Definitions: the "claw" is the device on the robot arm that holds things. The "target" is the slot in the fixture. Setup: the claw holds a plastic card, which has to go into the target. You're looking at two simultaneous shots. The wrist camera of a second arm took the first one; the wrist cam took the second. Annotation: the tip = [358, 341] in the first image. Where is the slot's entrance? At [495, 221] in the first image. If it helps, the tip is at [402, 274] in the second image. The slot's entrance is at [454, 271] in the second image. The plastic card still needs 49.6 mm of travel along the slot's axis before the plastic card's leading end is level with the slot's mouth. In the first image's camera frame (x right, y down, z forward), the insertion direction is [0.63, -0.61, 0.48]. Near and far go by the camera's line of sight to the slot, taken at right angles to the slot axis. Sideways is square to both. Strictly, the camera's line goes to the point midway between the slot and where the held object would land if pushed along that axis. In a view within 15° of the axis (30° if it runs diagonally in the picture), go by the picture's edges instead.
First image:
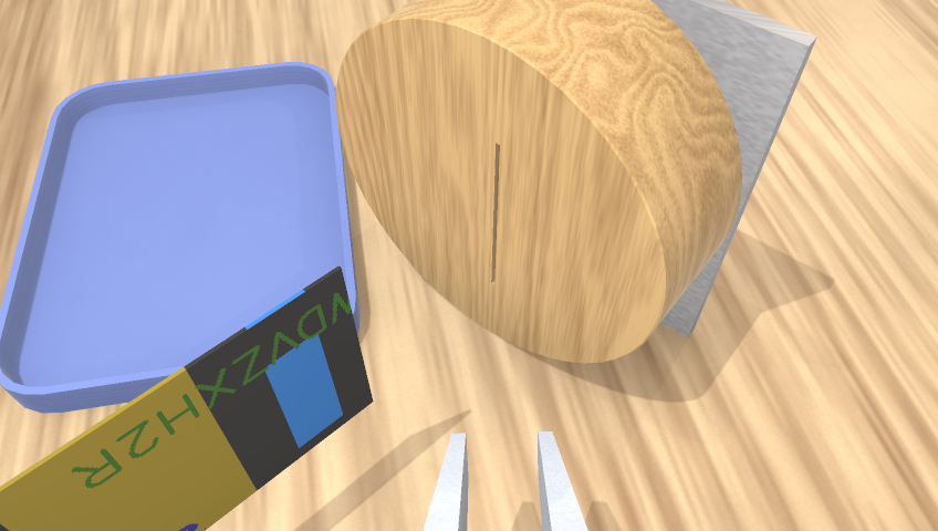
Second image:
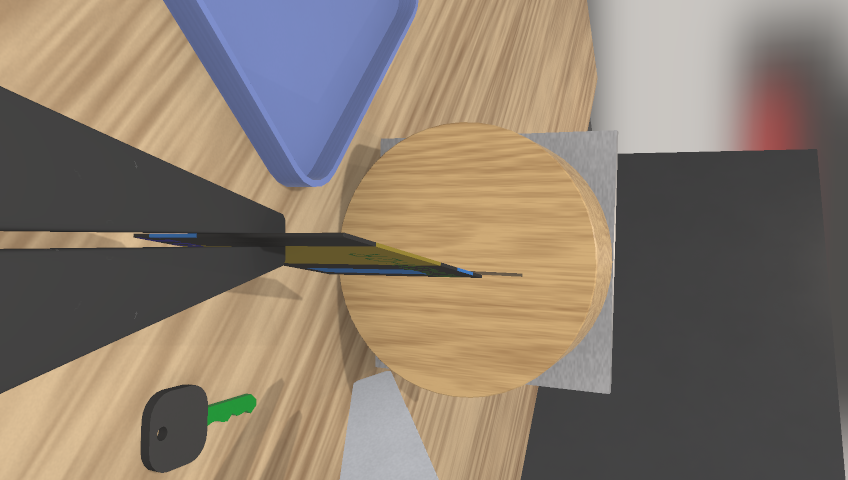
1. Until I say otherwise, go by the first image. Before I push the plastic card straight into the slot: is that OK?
No. Swing the plastic card's tail end 7 deg toward the bottom of the picture and 4 deg to the near side, pivoting on its tip. Move the plastic card 1.5 mm toward the bottom of the picture. Then push it straight in.
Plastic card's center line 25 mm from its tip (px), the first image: [266, 407]
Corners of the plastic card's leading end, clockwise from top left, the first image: [340, 269], [342, 272], [373, 398], [370, 396]
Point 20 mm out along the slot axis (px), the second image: [435, 274]
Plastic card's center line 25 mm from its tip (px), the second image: [366, 266]
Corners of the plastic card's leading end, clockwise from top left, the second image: [334, 271], [478, 275], [477, 277], [333, 274]
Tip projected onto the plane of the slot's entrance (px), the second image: [456, 268]
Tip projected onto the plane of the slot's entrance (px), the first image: [491, 217]
